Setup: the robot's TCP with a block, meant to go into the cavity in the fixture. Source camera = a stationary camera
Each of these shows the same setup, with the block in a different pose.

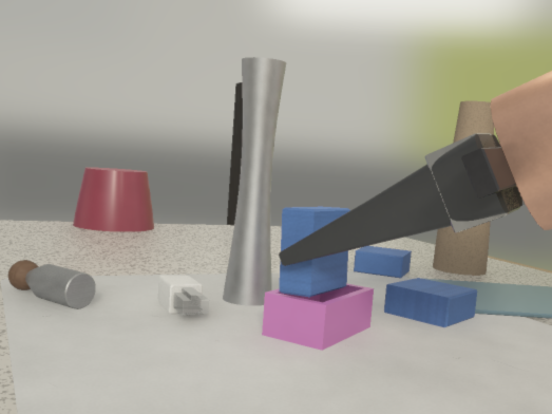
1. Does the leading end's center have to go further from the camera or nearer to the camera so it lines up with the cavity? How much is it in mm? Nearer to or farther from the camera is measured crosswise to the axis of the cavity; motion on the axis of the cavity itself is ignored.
further, 6.1 mm

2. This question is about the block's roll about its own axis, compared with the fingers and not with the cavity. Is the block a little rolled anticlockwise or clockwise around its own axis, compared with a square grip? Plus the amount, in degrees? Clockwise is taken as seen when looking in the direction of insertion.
0 degrees

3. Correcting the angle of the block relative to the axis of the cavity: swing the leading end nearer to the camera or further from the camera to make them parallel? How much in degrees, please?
further, 2 degrees

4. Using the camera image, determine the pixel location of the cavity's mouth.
(322, 290)

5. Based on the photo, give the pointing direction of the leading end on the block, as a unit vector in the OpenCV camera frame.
[-0.04, 1.00, 0.08]

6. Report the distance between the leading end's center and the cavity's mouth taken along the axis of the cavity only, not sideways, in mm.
1.1 mm

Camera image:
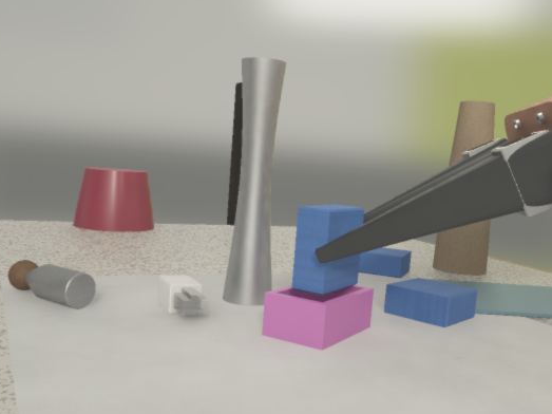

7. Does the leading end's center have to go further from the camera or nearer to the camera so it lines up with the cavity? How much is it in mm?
further, 1.0 mm

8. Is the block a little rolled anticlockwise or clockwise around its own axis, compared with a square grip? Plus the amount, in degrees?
clockwise, 25 degrees

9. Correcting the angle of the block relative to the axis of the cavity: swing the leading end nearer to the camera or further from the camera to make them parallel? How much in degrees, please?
0 degrees

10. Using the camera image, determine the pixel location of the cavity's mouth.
(322, 290)

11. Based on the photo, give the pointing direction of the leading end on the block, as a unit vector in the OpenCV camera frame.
[-0.08, 0.99, 0.12]

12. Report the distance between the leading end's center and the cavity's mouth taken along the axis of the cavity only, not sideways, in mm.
1.6 mm

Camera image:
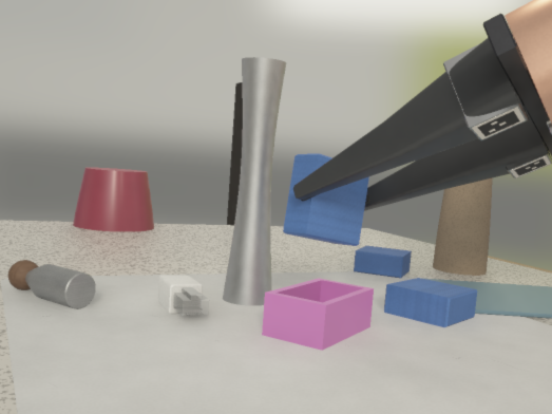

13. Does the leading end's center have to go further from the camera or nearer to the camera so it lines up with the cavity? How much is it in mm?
nearer, 5.5 mm

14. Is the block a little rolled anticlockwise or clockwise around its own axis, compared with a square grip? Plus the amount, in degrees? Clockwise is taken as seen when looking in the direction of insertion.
clockwise, 18 degrees

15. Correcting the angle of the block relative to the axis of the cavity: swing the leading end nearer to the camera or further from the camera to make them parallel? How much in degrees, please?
further, 10 degrees

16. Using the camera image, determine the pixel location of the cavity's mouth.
(322, 290)

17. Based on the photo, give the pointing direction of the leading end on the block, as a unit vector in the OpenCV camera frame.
[-0.16, 0.99, -0.05]

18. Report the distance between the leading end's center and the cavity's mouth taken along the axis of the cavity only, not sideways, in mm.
20.8 mm

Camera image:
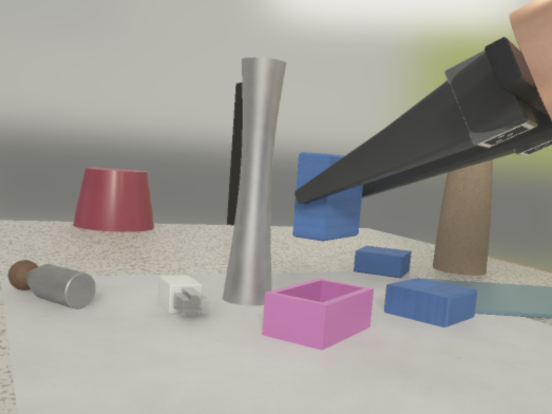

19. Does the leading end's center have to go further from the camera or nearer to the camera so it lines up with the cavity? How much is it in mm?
0.0 mm

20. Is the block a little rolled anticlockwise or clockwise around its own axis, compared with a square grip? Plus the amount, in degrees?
0 degrees

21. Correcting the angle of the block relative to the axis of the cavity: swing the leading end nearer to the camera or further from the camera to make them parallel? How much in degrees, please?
0 degrees

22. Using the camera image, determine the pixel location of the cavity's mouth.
(322, 290)

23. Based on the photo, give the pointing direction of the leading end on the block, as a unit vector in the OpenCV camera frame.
[-0.08, 0.99, 0.12]

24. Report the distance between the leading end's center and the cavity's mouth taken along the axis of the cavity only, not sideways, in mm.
23.3 mm

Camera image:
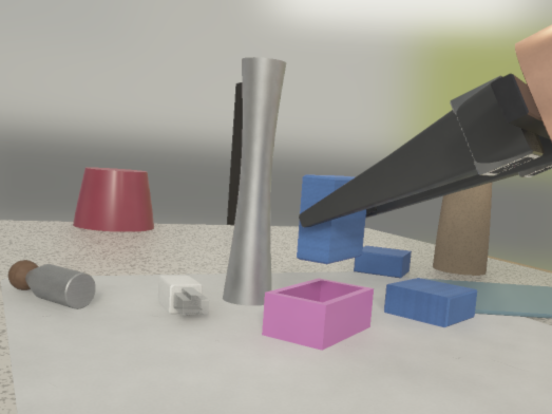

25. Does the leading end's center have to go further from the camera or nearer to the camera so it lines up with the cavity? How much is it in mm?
further, 1.1 mm

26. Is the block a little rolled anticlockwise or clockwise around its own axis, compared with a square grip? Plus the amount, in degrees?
0 degrees

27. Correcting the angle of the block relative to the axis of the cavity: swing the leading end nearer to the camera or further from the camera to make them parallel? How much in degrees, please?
0 degrees

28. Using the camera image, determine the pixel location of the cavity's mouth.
(322, 290)

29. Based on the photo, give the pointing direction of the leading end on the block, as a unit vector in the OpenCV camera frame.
[-0.07, 0.99, 0.12]

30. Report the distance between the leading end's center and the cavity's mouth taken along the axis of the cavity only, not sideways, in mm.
14.4 mm

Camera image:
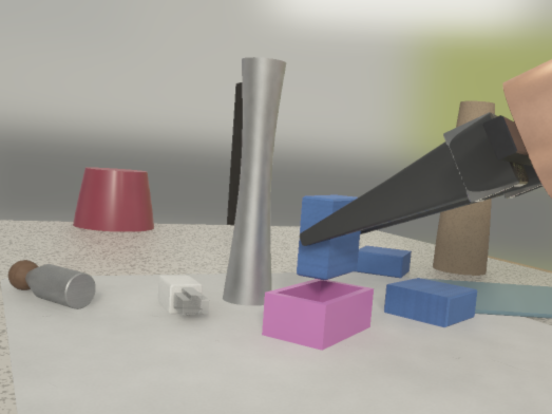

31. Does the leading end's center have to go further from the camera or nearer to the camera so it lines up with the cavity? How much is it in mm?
nearer, 13.1 mm

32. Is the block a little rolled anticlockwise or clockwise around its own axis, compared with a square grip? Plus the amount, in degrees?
0 degrees

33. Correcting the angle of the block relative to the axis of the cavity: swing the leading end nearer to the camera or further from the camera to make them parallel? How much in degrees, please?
0 degrees

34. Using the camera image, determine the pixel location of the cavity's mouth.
(322, 290)

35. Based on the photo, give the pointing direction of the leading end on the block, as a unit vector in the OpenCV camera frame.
[-0.08, 0.99, 0.12]

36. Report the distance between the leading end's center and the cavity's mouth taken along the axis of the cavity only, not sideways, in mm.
5.1 mm

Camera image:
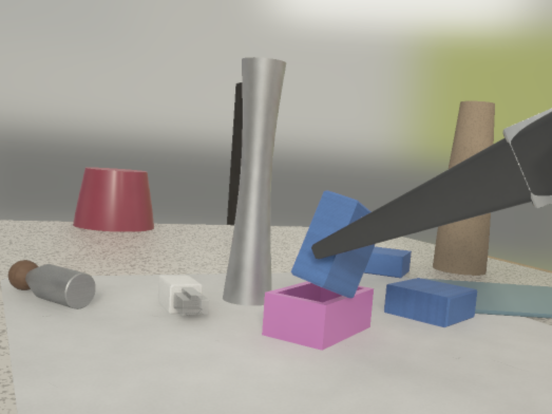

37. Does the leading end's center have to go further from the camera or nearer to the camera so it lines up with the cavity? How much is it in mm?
further, 22.4 mm

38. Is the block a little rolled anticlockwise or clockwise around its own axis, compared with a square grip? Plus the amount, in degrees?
clockwise, 12 degrees

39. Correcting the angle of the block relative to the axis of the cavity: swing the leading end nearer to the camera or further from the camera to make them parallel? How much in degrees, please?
further, 11 degrees

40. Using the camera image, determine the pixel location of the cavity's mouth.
(322, 290)

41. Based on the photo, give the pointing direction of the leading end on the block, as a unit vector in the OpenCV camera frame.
[-0.38, 0.92, -0.06]

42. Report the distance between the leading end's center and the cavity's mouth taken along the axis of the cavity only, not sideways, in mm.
5.9 mm

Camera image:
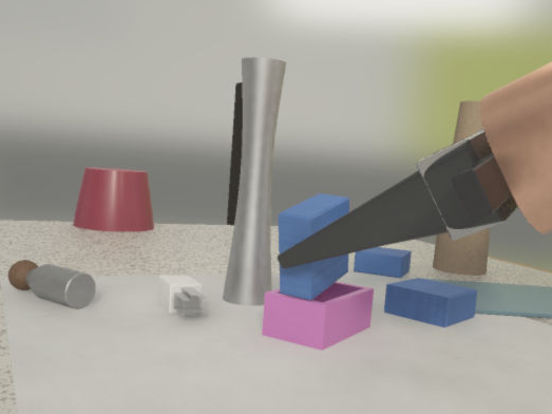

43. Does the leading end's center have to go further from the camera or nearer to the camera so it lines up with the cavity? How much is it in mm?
further, 6.2 mm

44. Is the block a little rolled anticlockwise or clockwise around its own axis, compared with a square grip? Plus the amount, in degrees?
0 degrees

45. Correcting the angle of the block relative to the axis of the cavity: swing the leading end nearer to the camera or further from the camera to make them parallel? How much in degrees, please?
nearer, 13 degrees

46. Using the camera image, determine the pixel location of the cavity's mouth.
(322, 290)

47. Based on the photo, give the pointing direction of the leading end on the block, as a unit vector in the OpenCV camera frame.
[0.02, 0.95, 0.33]

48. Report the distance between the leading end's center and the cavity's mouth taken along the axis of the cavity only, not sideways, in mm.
3.8 mm
